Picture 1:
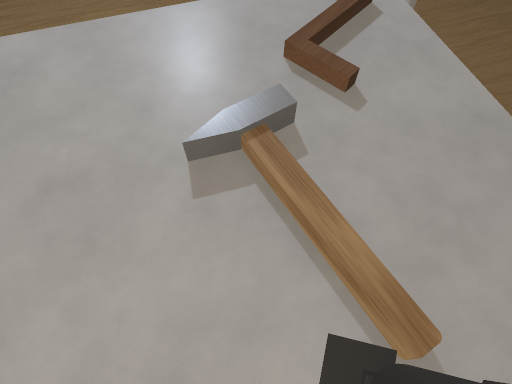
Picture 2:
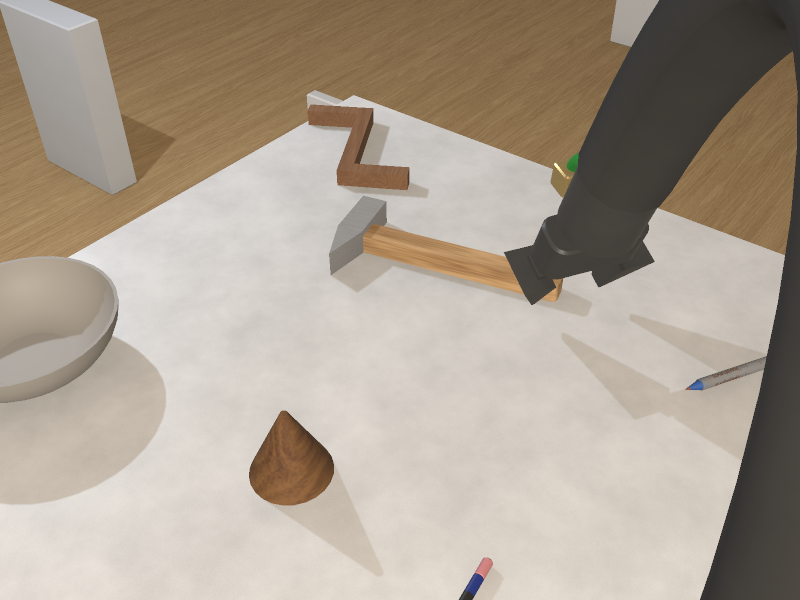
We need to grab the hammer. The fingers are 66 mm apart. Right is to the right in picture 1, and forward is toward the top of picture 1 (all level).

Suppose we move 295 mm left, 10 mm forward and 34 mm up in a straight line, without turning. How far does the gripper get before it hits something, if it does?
All the way
